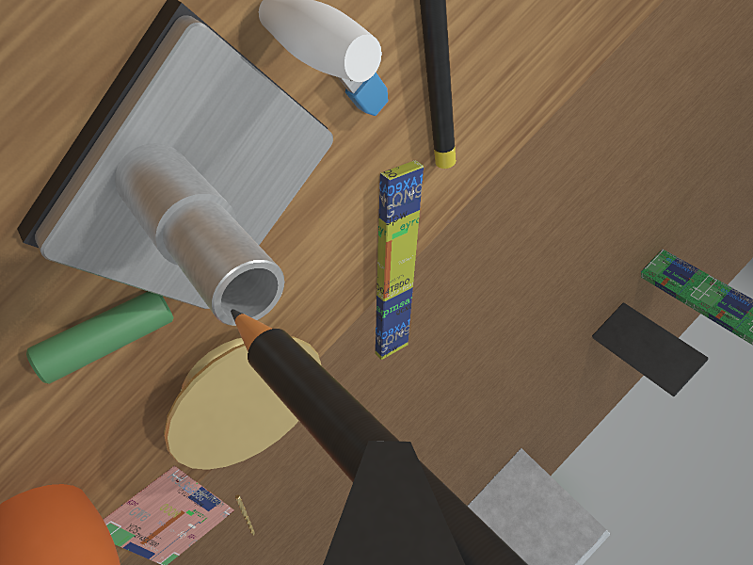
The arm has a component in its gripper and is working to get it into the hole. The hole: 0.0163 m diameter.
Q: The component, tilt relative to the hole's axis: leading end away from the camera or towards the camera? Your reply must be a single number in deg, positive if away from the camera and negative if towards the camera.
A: +8
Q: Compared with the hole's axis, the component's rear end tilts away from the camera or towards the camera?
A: Towards
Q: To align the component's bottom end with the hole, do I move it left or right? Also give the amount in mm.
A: 6.1 mm right
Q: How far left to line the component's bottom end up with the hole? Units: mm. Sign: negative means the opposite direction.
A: -6.1
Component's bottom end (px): x=232, y=310
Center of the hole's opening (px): x=250, y=294
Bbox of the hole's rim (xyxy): [220, 268, 277, 319]
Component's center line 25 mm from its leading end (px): x=280, y=361
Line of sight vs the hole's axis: 46 deg
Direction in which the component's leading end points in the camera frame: [-0.61, -0.42, 0.67]
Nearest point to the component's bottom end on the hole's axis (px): x=253, y=298
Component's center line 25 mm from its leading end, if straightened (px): x=280, y=373
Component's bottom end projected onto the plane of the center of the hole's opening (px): x=229, y=307
